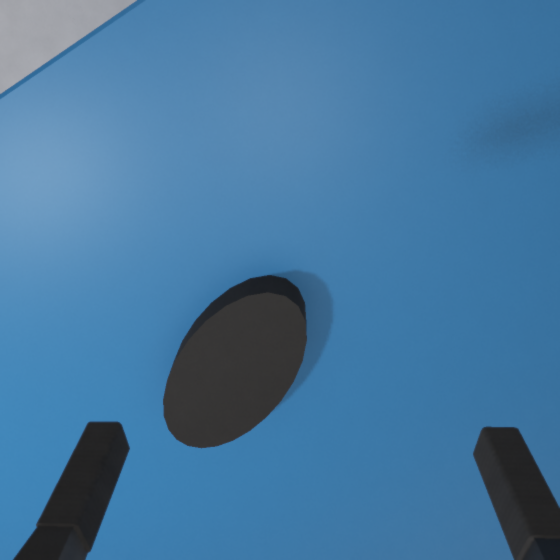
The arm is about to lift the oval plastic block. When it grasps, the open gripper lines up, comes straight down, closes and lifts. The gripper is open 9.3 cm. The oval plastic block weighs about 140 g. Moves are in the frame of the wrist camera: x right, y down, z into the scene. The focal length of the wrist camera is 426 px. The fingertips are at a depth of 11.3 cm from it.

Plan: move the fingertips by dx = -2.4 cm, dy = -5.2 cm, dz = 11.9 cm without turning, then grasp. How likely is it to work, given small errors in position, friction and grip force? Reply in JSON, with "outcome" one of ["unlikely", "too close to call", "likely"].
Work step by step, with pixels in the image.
Open fingertips: (161, 262) and (331, 261)
Their height above the table: 0.7 cm
Way in: clear.
Between the pads: nothing. They close 0.8 cm to the side of it.
Answer: {"outcome": "unlikely"}
